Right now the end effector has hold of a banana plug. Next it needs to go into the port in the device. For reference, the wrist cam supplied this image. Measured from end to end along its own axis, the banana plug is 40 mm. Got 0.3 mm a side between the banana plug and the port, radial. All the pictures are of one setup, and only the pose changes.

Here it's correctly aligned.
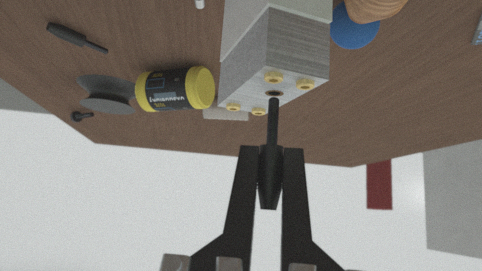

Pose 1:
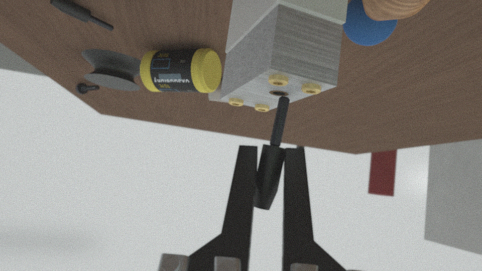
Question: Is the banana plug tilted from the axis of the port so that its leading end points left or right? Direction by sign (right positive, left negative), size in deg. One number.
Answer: +4.7
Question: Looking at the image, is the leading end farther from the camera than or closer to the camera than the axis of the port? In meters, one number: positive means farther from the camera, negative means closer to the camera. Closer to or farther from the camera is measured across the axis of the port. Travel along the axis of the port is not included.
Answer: +0.0022
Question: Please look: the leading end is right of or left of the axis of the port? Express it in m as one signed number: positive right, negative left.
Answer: +0.0023
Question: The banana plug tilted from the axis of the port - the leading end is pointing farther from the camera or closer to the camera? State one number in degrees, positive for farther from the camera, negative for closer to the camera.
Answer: -4.3
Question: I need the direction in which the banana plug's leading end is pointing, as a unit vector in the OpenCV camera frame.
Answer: [0.21, -0.98, 0.06]

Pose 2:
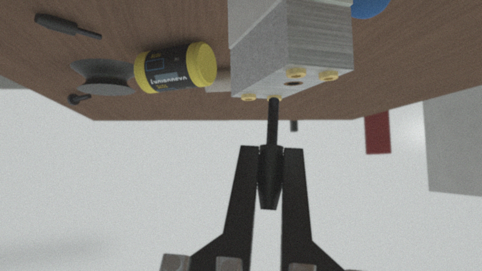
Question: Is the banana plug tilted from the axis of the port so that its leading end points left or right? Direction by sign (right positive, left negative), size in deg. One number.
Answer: +4.4
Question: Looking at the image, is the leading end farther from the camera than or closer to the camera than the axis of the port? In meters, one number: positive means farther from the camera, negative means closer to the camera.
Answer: +0.0046
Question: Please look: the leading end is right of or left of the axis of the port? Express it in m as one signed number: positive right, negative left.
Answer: -0.0071
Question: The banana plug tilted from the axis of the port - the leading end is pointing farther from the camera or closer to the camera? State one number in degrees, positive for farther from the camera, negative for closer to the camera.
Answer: +8.0
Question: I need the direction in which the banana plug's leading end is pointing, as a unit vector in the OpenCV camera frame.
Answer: [0.07, -0.97, 0.21]

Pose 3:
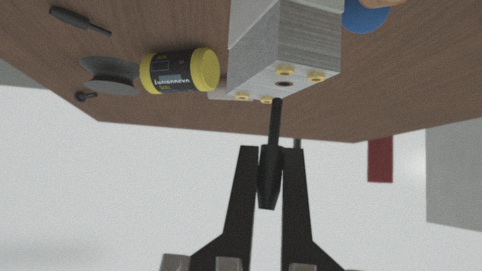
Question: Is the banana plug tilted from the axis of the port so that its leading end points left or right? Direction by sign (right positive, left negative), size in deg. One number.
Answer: +2.7
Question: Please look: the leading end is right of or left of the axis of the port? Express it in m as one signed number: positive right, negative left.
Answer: -0.0022
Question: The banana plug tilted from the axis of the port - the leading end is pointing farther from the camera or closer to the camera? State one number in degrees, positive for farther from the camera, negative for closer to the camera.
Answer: +4.3
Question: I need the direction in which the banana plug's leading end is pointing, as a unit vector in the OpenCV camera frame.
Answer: [0.12, -0.97, 0.20]

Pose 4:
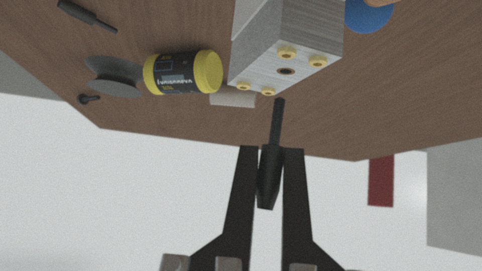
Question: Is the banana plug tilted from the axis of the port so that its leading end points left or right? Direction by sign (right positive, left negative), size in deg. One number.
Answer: +2.7
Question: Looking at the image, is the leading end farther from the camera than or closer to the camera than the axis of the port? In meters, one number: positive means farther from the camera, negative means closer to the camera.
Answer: +0.0007
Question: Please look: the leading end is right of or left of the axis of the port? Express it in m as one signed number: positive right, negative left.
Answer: -0.0012
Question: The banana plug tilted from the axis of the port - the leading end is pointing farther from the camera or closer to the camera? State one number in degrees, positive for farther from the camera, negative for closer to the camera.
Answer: -1.2
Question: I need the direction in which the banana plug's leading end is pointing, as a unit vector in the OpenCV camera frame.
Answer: [0.15, -0.97, 0.16]

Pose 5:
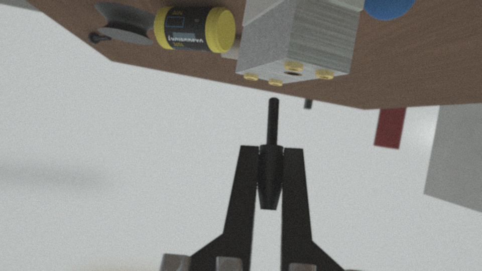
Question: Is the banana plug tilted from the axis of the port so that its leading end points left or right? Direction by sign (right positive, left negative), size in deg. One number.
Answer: -7.0
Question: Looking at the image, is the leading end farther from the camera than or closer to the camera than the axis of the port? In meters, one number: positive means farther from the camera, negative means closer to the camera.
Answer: -0.0011
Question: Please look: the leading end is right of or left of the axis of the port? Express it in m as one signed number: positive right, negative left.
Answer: -0.0053
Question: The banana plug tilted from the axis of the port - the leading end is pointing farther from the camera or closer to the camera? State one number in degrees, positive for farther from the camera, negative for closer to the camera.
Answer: +12.7
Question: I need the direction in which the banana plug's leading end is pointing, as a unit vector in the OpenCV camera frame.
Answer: [0.07, -0.97, 0.21]

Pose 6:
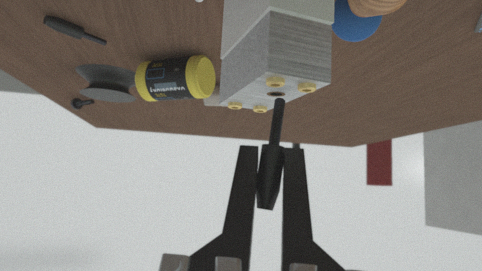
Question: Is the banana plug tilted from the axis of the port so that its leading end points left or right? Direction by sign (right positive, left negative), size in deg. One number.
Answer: +5.5
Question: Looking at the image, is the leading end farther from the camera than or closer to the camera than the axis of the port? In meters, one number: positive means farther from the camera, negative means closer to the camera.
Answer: -0.0001
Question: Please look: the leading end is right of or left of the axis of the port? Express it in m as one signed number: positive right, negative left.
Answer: +0.0017
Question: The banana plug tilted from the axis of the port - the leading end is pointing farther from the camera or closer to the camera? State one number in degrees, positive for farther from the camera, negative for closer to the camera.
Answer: +4.6
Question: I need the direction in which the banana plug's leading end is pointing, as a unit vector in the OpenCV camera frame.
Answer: [0.16, -0.96, 0.21]

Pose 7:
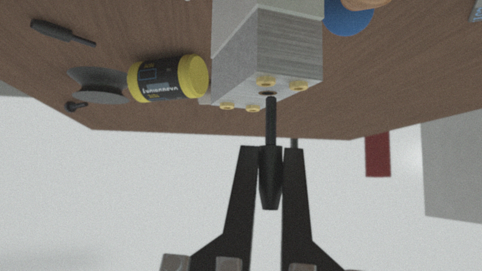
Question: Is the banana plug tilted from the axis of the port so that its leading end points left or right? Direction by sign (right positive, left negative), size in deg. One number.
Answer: 0.0
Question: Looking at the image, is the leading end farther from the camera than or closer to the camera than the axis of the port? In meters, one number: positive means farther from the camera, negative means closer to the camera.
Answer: +0.0009
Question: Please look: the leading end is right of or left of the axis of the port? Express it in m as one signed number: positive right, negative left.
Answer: +0.0012
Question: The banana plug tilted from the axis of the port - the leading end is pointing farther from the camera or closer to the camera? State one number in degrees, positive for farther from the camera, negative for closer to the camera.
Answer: 0.0
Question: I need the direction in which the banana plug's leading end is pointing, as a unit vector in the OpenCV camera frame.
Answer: [0.02, -0.99, 0.14]
